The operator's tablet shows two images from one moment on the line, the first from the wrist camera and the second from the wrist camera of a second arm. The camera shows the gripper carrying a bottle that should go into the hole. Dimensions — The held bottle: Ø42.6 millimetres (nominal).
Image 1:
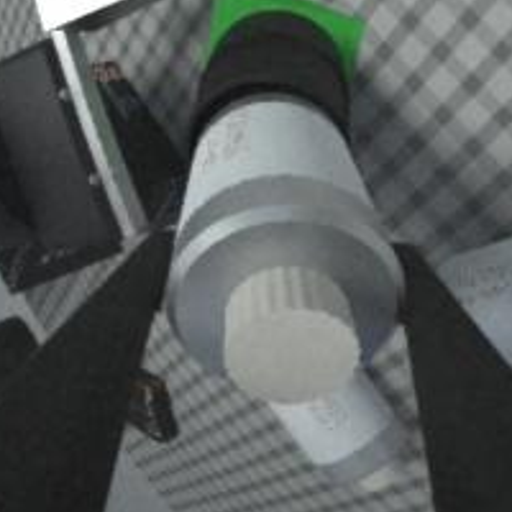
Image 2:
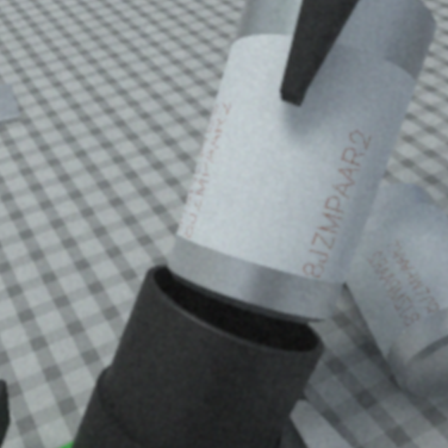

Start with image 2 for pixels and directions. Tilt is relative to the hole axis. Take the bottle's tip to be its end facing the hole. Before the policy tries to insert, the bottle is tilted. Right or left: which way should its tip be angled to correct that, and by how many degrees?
Left, 6.3 degrees

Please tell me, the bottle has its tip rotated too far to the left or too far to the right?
Too far to the right.

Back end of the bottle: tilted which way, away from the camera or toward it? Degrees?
Away from the camera, 5.8°

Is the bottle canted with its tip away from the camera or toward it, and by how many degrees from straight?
Tip toward the camera, 5.8°

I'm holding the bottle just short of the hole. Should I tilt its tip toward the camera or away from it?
Away from the camera.

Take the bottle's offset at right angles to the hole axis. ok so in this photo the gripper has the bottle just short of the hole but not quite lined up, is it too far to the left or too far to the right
too far to the right

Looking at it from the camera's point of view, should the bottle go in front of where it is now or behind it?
front

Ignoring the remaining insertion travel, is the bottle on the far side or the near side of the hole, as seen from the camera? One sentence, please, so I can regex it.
It is on the far side.
